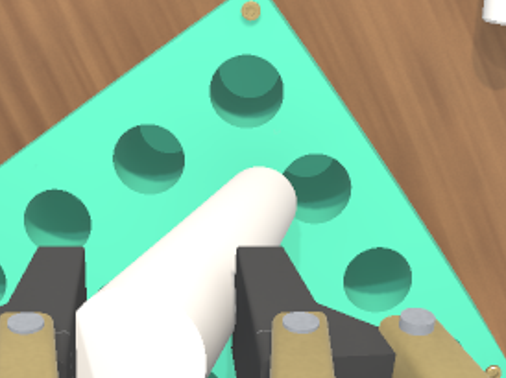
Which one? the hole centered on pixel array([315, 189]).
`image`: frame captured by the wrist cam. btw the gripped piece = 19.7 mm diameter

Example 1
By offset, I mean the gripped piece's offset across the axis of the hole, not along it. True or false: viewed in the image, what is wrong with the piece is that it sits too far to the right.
False
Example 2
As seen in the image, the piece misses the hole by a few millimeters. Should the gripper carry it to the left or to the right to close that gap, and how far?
To the right, 15 mm
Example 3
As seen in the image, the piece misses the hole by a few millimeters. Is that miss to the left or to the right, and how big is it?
To the left, 15 mm
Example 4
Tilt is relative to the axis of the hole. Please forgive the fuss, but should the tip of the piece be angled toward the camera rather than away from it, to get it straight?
Yes
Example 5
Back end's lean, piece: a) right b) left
b
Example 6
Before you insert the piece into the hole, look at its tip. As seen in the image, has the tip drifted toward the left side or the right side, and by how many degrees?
The right side, 7 degrees
